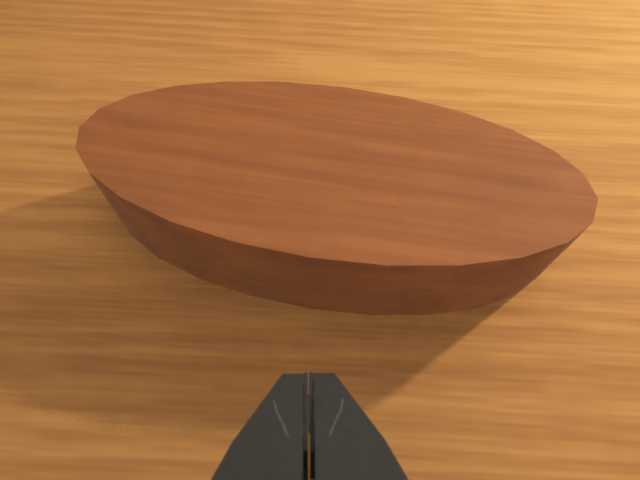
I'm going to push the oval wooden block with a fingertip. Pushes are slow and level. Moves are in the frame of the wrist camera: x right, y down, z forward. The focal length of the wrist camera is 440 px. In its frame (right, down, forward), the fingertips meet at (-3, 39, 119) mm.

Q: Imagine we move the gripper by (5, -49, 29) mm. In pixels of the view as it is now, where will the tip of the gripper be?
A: (326, 211)

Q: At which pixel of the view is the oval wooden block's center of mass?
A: (326, 196)

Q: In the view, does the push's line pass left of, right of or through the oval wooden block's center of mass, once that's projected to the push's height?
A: Through it

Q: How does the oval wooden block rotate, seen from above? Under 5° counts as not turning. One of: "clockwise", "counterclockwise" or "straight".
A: straight

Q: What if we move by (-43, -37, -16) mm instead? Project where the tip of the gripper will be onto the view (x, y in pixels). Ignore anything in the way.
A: (122, 247)

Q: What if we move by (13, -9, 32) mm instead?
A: (348, 327)

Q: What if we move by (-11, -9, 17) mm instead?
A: (274, 338)

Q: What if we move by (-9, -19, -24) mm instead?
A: (261, 332)
